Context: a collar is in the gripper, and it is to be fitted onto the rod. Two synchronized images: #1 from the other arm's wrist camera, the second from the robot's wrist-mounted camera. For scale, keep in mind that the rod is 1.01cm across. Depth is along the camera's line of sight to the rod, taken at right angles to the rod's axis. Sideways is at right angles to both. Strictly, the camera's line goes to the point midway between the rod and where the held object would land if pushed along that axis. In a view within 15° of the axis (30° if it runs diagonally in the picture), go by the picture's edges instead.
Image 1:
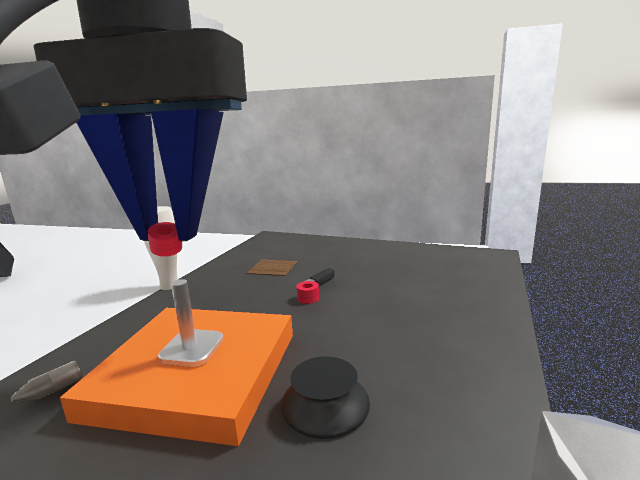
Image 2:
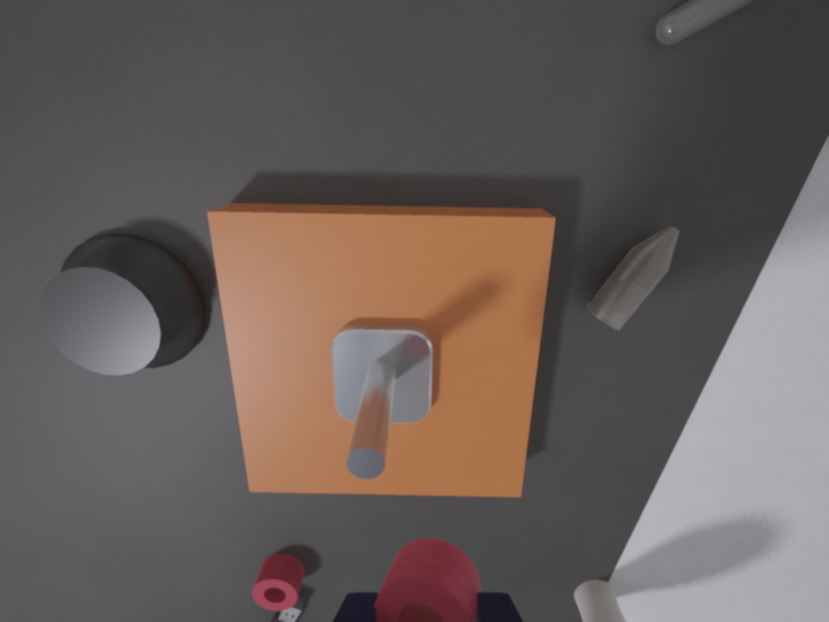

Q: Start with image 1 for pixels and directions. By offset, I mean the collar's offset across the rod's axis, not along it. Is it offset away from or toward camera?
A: Away

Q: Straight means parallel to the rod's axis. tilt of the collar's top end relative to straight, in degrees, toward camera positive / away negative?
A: +18.8°

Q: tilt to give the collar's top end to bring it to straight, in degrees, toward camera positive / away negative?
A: -18.8°

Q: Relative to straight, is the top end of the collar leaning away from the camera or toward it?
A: It leans 18.8 degrees toward the camera.

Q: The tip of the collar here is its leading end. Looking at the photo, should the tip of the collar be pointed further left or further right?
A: It should be pointed further right.

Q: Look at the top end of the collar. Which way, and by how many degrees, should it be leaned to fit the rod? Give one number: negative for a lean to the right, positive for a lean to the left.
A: +3.8°

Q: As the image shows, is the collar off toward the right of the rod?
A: No

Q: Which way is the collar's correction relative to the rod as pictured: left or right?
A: Right
